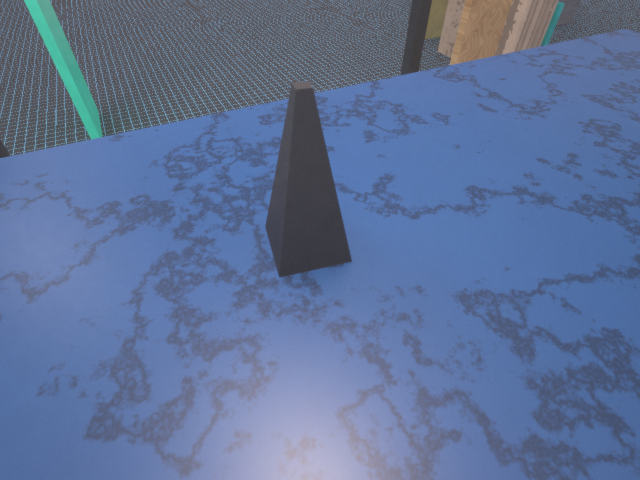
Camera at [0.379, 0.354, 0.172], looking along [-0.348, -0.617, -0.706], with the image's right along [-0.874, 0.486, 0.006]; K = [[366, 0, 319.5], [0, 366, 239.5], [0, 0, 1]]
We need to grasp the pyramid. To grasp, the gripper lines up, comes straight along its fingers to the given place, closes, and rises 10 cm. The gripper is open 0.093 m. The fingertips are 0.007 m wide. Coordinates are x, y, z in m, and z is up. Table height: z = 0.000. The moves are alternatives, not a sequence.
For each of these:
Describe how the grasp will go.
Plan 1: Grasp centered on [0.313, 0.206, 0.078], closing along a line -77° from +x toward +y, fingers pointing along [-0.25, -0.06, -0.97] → It slips out as the fingers close.
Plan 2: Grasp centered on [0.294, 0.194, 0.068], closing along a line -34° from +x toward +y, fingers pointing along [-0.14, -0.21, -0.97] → It slips out as the fingers close.
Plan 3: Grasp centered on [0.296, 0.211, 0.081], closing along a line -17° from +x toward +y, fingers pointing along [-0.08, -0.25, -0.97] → It's held firmly, and lifts cleanly.
